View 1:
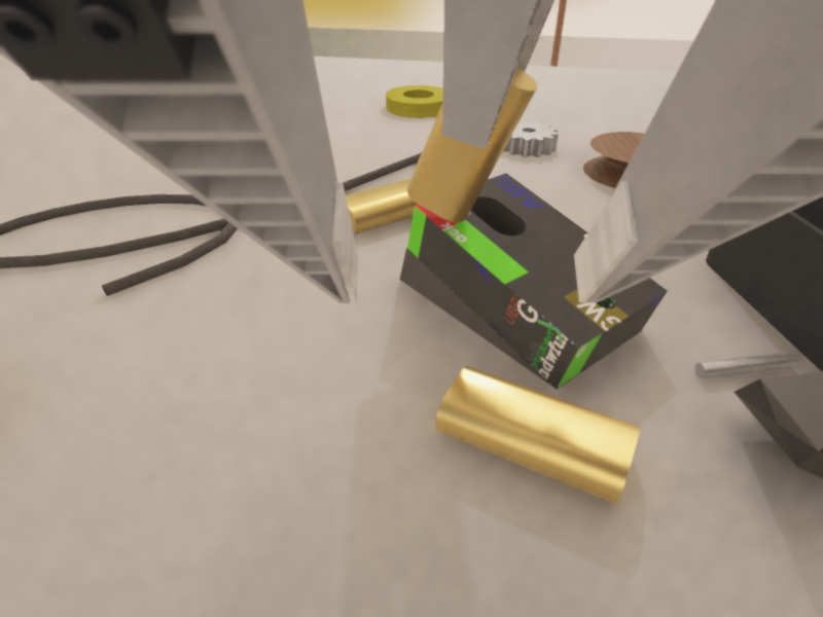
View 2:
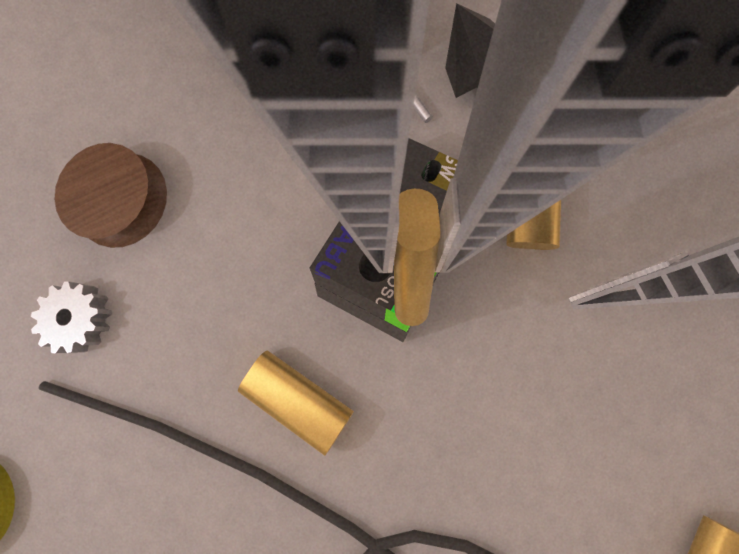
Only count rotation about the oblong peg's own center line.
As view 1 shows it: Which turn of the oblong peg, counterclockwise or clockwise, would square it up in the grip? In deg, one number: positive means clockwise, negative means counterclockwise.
0
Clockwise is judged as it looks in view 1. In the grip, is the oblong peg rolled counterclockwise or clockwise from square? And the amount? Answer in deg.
0°
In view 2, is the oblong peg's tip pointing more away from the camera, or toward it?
Away
